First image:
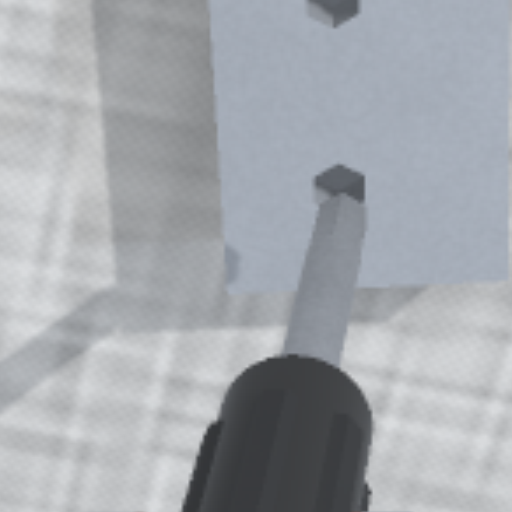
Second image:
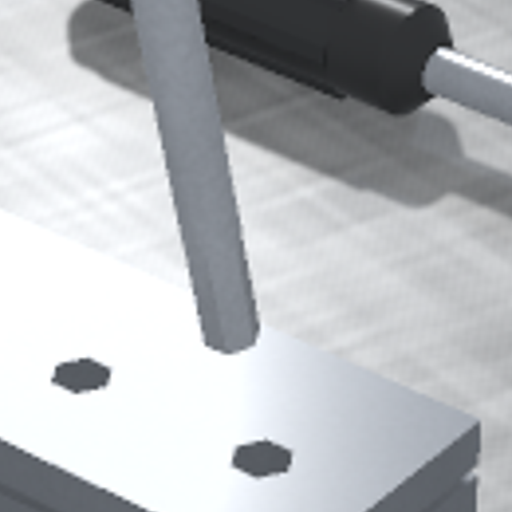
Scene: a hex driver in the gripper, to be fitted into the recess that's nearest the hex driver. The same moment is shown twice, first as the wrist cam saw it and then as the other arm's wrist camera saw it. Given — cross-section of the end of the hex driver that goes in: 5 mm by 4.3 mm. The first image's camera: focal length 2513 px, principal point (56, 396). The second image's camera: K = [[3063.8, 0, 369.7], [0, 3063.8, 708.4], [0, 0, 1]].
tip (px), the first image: (343, 215)
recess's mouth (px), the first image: (339, 189)
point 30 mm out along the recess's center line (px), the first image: (351, 354)
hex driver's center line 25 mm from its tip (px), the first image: (316, 334)
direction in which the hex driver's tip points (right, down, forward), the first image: [0.19, -0.46, 0.87]
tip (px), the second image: (233, 339)
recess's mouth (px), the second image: (262, 458)
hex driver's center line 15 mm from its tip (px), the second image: (202, 187)
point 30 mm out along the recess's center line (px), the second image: (262, 148)
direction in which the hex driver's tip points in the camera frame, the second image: [0.13, 0.73, 0.67]
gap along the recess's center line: 11 mm
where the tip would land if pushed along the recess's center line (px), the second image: (233, 445)
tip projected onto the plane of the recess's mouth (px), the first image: (338, 161)
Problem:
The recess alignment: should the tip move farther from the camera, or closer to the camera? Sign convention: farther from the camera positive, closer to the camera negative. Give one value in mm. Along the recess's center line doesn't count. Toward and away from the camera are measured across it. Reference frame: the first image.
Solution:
3
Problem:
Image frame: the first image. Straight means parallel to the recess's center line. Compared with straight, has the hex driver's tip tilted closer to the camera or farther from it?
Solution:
Farther from the camera.
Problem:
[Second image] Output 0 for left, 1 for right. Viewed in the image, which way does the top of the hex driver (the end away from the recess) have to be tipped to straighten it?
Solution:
1
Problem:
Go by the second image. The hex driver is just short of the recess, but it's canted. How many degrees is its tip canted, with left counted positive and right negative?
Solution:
-9°
